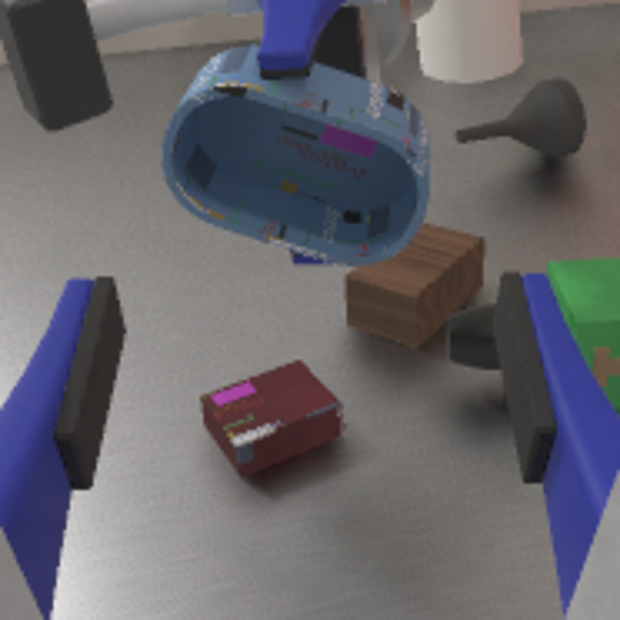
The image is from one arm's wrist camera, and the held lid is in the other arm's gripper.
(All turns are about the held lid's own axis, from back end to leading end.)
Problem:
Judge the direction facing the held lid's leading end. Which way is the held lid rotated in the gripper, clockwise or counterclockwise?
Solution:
Clockwise
